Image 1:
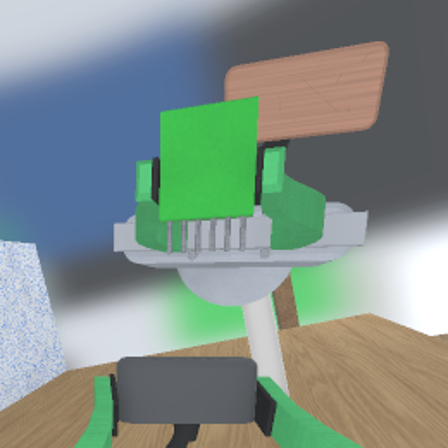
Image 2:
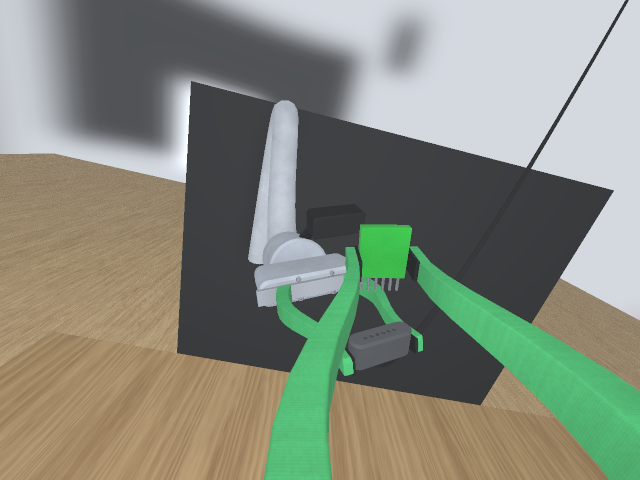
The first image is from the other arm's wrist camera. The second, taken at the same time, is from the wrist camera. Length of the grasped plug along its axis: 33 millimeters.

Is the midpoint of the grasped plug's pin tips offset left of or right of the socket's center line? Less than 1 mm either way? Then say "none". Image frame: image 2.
Left
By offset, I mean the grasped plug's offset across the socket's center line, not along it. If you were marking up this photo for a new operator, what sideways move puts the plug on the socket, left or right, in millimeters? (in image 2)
Right, 3 mm
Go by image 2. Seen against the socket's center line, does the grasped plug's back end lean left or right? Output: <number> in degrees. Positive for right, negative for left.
+1
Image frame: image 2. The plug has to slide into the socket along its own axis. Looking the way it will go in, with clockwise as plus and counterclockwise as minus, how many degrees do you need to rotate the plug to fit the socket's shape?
-21°
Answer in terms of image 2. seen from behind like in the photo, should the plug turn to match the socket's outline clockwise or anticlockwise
anticlockwise
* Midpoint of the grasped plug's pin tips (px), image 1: x=204, y=252
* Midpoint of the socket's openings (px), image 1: x=189, y=358
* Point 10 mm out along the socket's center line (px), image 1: x=190, y=320
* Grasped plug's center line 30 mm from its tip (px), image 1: x=208, y=122
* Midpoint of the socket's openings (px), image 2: x=380, y=333
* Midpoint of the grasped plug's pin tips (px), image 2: x=378, y=289
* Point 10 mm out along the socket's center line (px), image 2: x=381, y=318
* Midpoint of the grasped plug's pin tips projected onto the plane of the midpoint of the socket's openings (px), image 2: x=374, y=332
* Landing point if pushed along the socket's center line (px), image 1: x=199, y=359
